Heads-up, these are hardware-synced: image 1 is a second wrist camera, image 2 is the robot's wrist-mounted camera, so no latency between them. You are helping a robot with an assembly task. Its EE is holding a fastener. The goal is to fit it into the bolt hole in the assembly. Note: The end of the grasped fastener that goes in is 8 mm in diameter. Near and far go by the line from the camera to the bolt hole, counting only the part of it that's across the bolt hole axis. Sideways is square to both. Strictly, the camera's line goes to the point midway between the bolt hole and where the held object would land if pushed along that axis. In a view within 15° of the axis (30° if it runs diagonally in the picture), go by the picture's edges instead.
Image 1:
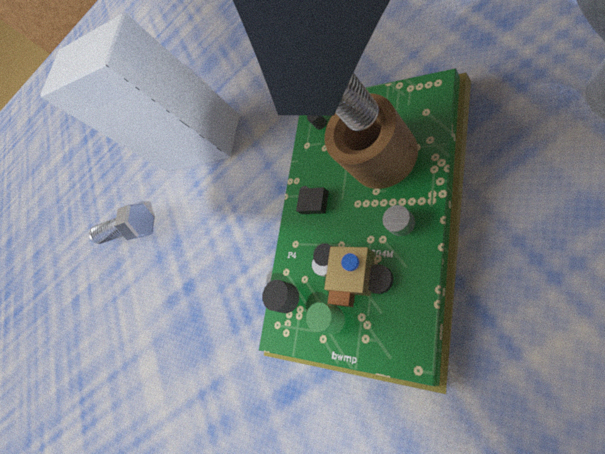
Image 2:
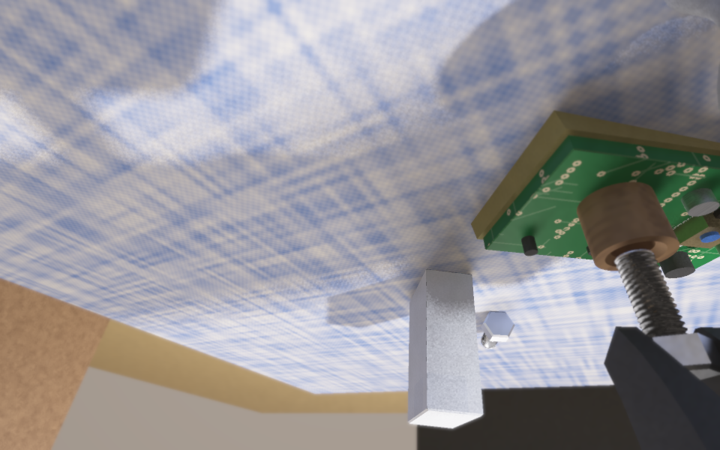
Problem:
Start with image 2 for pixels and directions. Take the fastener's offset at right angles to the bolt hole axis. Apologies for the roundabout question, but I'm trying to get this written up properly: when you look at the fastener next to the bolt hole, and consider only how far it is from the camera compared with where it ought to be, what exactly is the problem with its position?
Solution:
It's too close to the camera
